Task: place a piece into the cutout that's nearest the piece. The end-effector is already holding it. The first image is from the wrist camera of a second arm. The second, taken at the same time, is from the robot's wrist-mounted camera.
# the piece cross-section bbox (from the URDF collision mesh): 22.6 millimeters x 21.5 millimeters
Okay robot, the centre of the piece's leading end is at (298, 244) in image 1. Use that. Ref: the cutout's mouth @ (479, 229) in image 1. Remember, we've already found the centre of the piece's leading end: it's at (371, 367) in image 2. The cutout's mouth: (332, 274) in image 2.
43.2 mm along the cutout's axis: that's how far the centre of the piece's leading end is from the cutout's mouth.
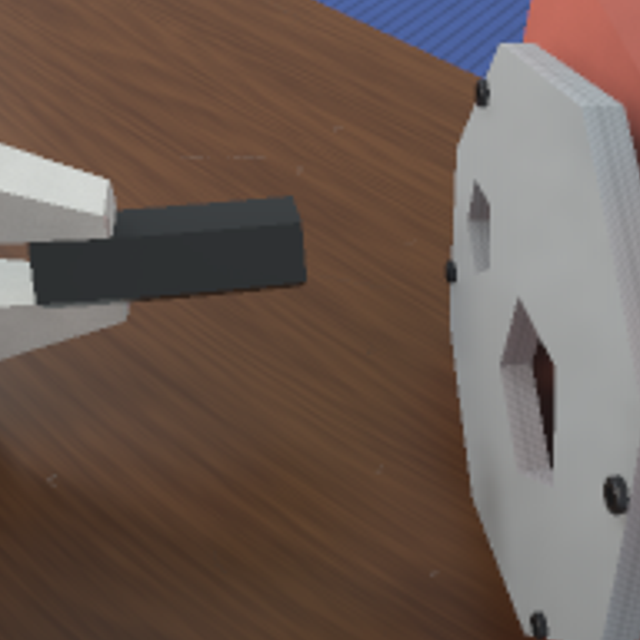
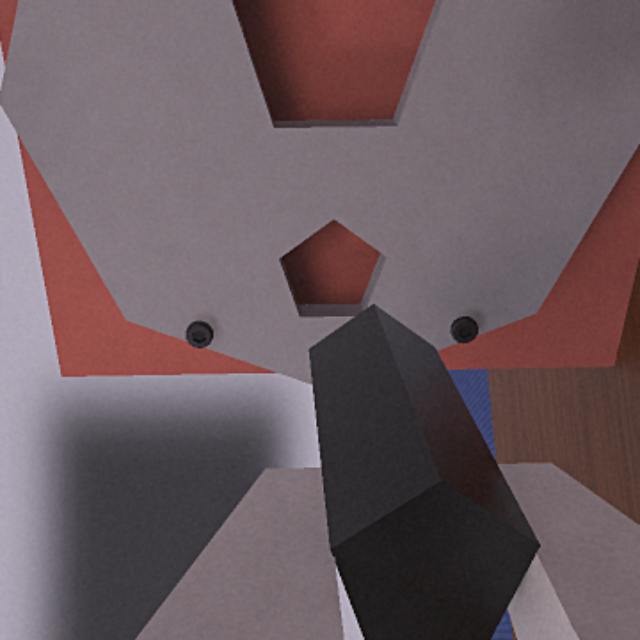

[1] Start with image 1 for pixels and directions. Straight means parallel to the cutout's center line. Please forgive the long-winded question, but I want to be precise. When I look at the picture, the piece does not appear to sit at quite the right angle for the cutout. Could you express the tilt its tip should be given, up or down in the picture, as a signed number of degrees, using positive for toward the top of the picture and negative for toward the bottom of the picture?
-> -4°
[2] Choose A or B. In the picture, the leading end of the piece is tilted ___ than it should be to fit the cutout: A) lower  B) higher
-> B
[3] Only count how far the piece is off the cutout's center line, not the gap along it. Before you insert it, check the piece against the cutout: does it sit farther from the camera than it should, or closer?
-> Farther
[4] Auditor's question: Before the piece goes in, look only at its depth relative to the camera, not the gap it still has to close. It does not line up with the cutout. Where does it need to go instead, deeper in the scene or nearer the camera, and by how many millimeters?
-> Nearer the camera, 3.7 mm
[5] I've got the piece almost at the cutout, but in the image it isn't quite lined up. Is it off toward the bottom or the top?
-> bottom
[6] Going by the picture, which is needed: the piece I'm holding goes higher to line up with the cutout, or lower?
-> higher
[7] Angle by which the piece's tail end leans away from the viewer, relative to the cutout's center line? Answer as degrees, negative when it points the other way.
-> -4
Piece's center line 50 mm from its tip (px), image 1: (88, 262)
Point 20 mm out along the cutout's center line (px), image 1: (397, 233)
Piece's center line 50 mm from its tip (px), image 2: (415, 515)
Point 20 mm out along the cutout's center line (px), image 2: (339, 309)
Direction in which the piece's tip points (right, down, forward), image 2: [-0.02, -0.43, 0.90]
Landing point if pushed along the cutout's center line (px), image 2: (350, 279)
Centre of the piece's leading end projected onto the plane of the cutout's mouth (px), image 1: (476, 237)
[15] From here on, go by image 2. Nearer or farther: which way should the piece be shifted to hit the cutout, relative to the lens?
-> Nearer
